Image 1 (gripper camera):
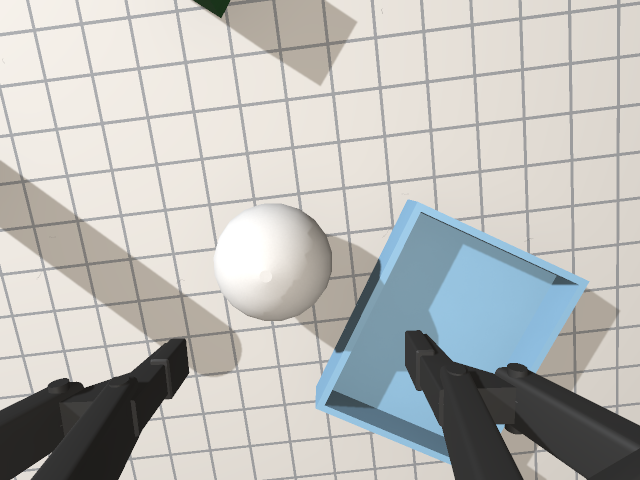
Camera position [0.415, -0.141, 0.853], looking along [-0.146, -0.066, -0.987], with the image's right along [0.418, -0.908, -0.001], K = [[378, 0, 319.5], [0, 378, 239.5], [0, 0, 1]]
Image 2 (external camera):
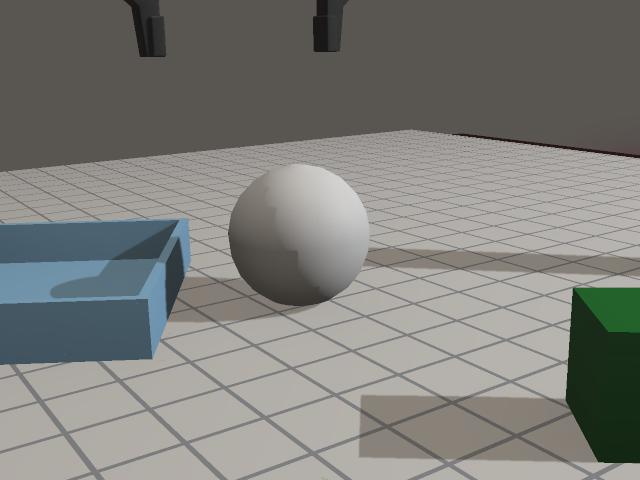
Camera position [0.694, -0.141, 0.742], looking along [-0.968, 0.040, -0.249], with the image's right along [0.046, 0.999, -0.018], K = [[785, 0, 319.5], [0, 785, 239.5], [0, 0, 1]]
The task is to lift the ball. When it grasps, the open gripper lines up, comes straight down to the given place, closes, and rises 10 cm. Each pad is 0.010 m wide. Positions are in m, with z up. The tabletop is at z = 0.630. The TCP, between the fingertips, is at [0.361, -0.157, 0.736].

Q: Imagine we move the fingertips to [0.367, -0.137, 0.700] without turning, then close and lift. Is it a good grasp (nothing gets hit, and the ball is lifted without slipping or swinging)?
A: No
